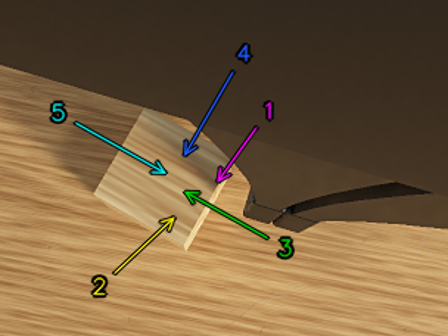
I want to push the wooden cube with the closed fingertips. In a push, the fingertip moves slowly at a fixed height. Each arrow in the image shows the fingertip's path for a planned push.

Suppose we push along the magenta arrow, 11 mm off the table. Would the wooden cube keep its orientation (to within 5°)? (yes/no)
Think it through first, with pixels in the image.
The push goes from [256, 127] to [218, 180].
In the image, it goes mostly down.
The center of mass is at [167, 184].
The push's line passes right of the center of mass.
Pushing down, right of the center of mass, turns it clockwise.
Answer: no
